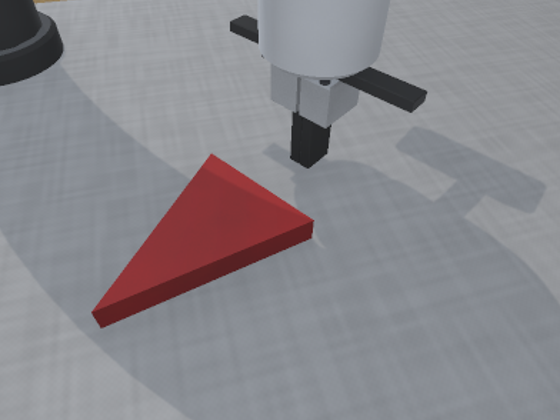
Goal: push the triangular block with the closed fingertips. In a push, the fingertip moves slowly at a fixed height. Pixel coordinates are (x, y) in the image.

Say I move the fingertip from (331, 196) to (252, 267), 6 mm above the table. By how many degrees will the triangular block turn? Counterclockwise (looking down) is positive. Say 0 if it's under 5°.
-40
